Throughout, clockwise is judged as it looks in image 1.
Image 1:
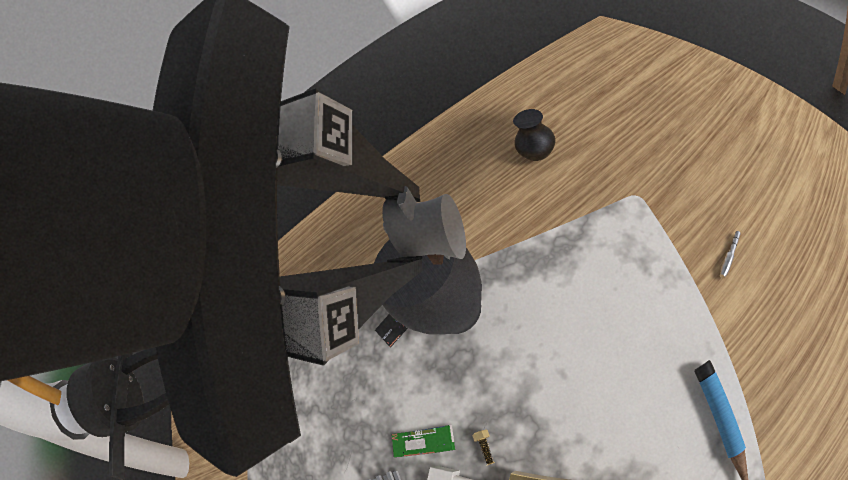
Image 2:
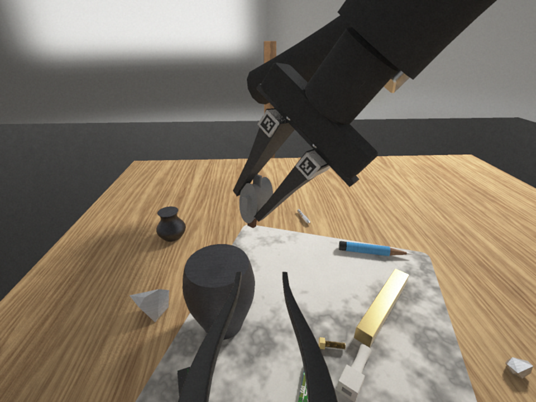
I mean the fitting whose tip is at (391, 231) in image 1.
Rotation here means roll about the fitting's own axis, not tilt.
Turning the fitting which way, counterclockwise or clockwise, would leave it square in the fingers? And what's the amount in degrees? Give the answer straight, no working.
Counterclockwise, 31°
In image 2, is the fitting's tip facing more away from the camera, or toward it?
Toward
